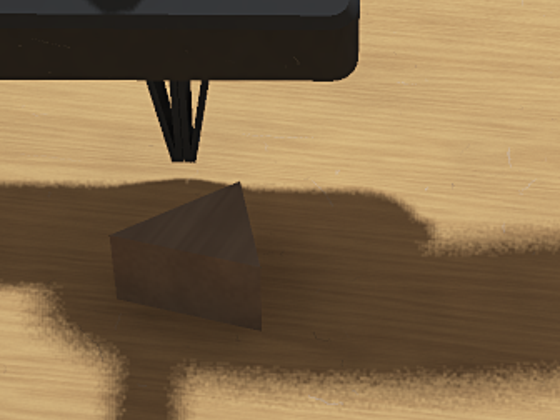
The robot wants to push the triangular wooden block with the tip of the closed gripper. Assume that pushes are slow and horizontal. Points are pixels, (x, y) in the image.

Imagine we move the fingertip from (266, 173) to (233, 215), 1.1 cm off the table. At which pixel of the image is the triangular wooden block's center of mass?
(205, 258)

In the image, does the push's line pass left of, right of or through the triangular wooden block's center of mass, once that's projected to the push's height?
Through it

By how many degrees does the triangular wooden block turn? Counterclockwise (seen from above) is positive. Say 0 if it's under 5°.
0
